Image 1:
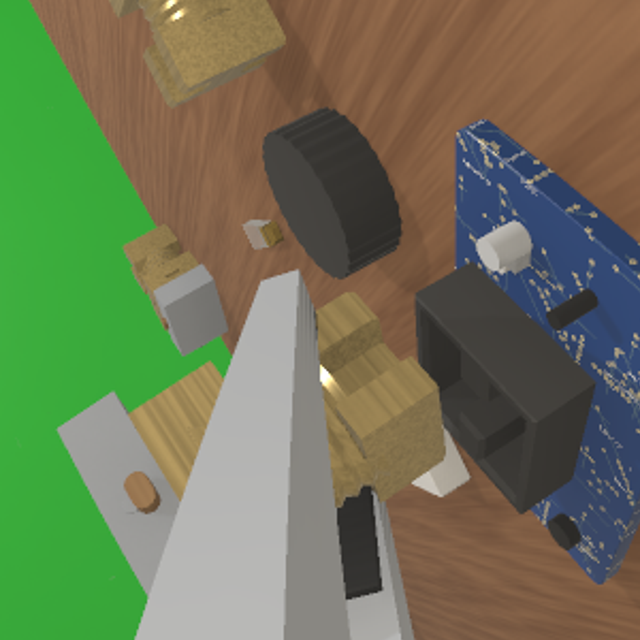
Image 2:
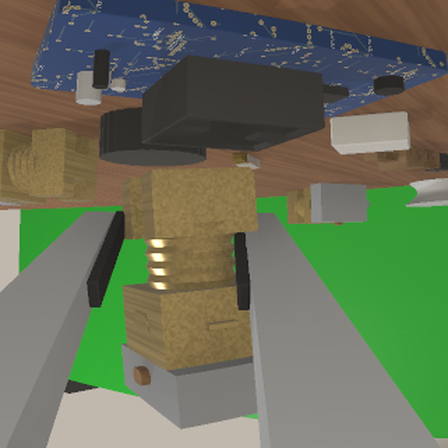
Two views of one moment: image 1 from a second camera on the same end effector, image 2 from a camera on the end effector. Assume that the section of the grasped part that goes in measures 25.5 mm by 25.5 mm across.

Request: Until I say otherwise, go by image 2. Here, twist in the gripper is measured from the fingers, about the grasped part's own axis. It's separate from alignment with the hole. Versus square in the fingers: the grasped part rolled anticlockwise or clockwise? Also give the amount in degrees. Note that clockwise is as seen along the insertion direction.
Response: Clockwise, 25°
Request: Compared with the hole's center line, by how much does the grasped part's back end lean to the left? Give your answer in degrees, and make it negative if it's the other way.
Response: -4
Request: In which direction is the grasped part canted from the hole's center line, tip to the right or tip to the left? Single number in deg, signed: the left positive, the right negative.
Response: 4
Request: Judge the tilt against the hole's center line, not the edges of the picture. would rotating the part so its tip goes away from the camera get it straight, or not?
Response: yes
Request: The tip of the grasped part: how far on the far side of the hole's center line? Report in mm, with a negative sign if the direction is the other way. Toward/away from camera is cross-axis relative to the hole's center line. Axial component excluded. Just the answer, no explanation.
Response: 5
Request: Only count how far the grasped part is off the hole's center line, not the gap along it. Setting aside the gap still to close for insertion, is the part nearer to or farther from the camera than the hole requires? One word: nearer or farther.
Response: farther
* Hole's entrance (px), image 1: (469, 409)
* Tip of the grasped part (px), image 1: (402, 374)
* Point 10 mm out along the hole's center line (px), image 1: (425, 437)
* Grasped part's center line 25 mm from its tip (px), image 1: (285, 451)
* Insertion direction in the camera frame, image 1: [0.82, -0.51, 0.26]
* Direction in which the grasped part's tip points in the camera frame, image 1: [0.82, -0.55, 0.19]
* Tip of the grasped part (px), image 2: (183, 174)
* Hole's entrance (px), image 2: (227, 136)
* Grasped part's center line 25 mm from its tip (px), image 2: (190, 274)
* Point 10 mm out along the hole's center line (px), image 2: (228, 177)
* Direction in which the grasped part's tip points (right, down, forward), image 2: [-0.08, -0.98, 0.19]
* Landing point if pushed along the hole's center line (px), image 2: (183, 141)
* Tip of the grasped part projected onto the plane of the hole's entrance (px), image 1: (439, 352)
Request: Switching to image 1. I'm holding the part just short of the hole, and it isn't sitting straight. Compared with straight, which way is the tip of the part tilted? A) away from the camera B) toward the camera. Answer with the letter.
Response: B
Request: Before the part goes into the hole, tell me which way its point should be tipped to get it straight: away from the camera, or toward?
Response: Away
